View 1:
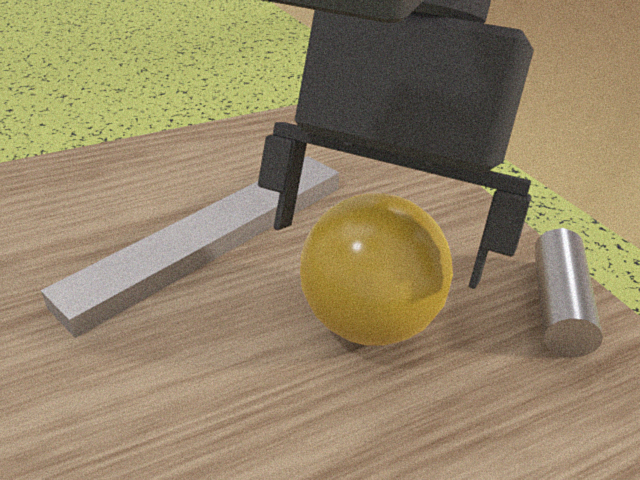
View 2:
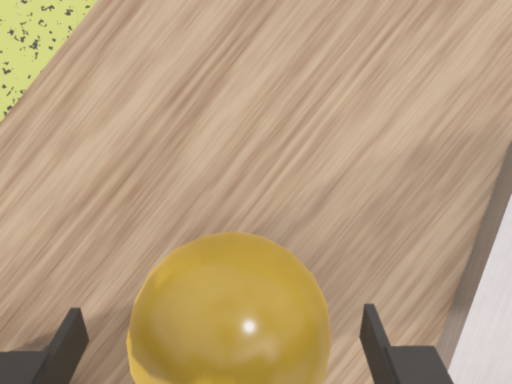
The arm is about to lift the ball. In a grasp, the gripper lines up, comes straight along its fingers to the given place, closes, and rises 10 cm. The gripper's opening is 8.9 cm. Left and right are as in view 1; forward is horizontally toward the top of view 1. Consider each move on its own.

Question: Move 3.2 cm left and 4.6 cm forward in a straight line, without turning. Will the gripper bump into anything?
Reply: Yes

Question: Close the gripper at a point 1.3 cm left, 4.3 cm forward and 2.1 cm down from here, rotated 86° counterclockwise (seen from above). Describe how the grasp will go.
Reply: A finger hits the ball on the way in.

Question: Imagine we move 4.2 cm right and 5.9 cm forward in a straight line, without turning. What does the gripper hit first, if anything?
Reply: Nothing
